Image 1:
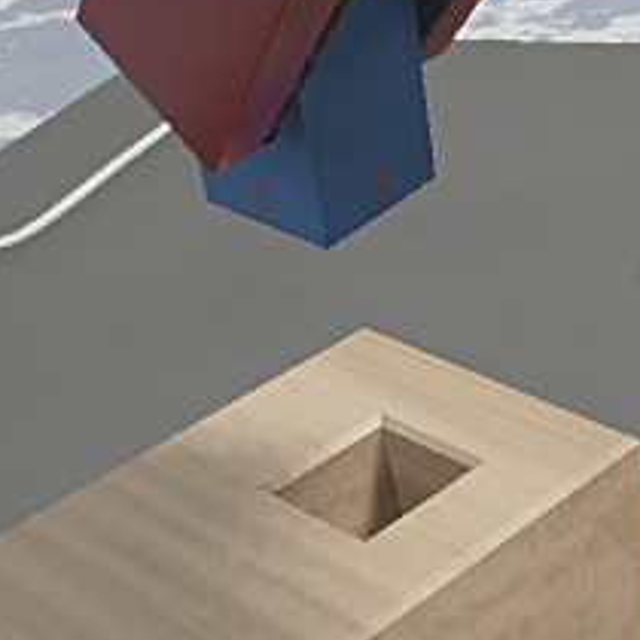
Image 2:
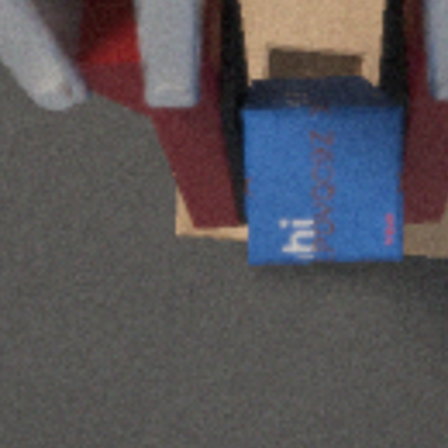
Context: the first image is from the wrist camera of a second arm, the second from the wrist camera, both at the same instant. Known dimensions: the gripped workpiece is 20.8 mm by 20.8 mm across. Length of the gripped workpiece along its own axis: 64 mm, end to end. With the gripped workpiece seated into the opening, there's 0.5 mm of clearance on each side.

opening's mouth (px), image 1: (371, 474)
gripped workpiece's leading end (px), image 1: (323, 195)
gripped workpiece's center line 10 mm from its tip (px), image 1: (311, 125)
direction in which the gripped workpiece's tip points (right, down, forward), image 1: [0.01, 0.74, 0.68]
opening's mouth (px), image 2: (312, 99)
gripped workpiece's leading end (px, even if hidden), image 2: (309, 131)
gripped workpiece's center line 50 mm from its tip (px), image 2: (320, 171)
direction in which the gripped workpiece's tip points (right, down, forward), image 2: [-0.05, -0.13, 0.99]
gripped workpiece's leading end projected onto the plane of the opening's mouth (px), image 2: (309, 83)
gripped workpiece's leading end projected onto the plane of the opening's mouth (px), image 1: (392, 478)

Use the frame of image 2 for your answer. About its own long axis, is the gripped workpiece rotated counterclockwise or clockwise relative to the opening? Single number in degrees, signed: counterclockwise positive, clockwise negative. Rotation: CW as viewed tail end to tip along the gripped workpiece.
6.5

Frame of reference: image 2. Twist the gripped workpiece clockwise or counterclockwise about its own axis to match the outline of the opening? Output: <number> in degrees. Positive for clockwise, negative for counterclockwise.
6.5

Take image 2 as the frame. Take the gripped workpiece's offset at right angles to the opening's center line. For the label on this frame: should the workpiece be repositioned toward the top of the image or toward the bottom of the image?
Bottom

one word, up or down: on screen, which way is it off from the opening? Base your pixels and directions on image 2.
up

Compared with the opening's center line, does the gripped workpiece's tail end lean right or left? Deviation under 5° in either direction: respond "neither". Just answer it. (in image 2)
neither

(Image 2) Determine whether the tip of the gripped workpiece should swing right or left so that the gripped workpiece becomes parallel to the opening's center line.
right

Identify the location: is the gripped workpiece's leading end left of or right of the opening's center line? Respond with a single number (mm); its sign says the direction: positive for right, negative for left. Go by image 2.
-1

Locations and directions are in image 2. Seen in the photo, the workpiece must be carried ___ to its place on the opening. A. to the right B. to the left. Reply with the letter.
A

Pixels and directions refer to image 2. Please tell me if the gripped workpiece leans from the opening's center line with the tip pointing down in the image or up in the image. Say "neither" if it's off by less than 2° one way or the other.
down

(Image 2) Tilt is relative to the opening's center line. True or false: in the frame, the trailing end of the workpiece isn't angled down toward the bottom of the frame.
True

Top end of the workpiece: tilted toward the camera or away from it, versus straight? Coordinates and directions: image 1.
Toward

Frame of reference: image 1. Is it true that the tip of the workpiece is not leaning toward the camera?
Yes
